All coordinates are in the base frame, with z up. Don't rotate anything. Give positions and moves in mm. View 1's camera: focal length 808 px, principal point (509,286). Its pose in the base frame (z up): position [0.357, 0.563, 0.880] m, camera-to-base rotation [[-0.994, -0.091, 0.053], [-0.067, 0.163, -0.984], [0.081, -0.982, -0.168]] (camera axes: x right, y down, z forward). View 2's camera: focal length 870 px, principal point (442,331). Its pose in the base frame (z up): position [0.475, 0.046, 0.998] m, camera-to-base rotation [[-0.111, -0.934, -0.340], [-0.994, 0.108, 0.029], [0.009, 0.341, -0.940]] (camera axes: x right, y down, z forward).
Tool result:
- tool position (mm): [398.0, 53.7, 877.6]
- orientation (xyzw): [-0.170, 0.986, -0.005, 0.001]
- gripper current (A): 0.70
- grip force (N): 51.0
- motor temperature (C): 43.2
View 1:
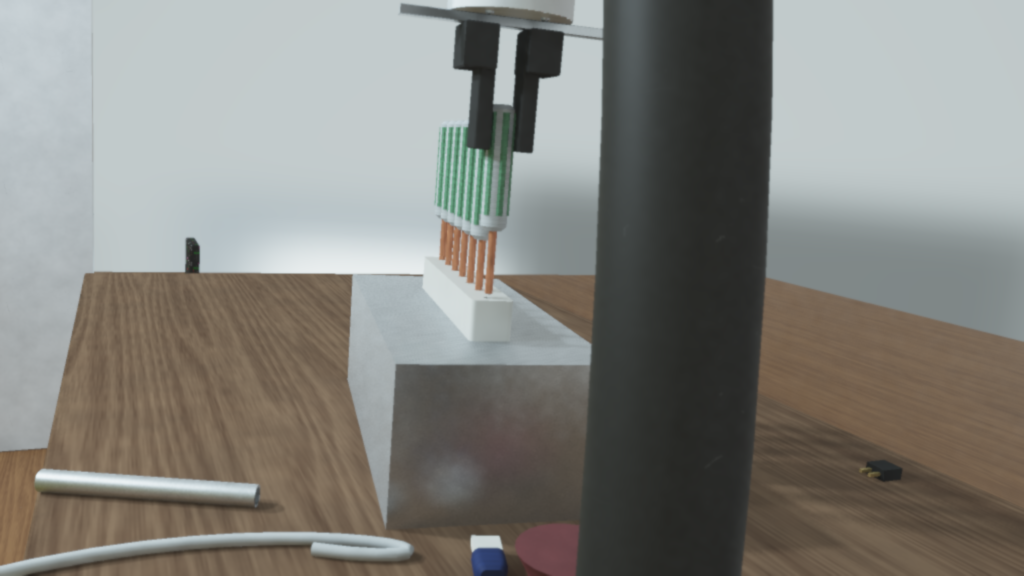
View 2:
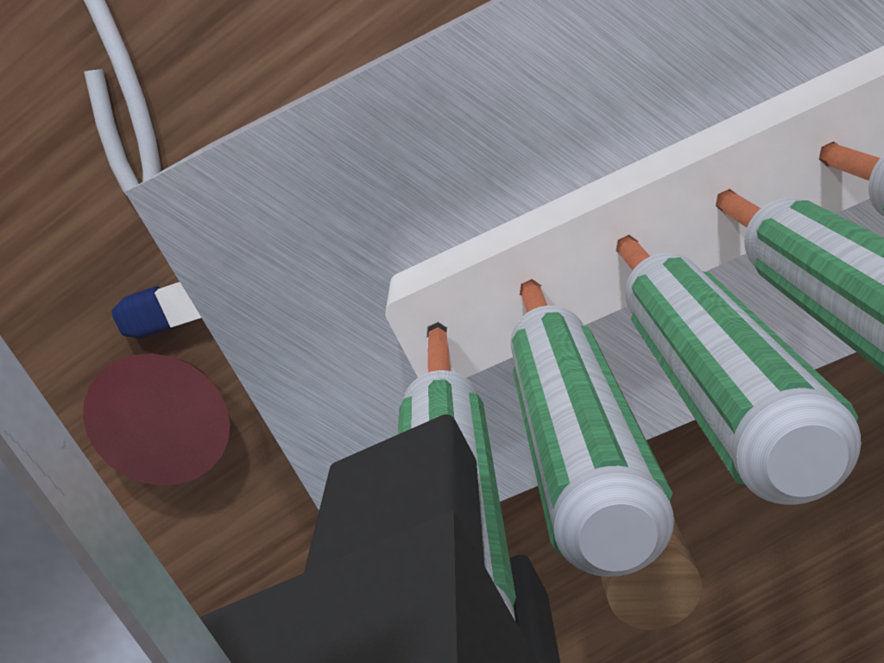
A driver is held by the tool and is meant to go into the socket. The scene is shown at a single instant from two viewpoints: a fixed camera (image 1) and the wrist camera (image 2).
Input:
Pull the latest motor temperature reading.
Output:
43.2 C

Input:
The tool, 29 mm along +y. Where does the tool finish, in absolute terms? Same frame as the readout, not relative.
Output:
[398.0, 82.7, 877.6]

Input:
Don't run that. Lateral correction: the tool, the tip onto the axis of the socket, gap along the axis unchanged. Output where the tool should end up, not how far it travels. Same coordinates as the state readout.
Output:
[398.0, 53.7, 877.6]
